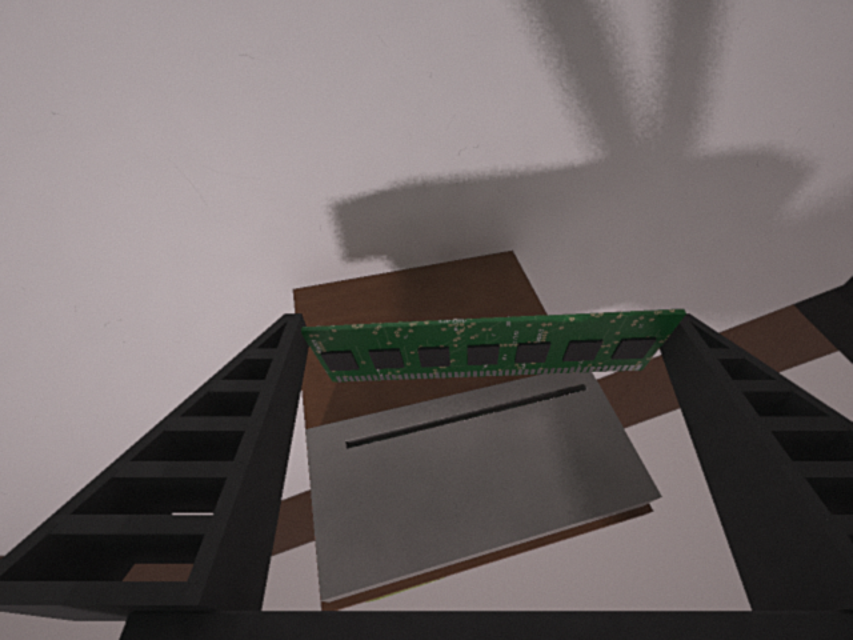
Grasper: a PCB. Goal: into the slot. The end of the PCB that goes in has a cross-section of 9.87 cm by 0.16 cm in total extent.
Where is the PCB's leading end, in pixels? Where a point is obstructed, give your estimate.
(483, 374)
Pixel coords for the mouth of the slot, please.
(472, 414)
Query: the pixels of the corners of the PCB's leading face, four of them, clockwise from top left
(340, 377), (632, 366), (633, 370), (340, 382)
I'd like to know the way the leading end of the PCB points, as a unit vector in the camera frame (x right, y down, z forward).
[0.09, 0.56, 0.82]
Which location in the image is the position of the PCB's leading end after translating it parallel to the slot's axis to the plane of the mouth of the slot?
(470, 418)
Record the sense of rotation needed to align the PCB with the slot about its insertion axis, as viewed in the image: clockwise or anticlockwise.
anticlockwise
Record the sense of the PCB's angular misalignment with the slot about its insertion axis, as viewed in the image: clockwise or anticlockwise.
clockwise
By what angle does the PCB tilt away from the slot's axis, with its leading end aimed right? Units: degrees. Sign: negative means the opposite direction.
5
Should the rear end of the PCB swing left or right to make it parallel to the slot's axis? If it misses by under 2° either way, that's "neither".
right
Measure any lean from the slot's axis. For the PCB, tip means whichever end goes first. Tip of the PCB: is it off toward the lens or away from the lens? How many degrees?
Away from the lens, 4°
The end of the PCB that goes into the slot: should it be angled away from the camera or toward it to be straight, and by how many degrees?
Toward the camera, 4°
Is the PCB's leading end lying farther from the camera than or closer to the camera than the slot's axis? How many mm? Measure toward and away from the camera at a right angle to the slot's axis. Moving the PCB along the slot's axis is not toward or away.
1.7 mm closer
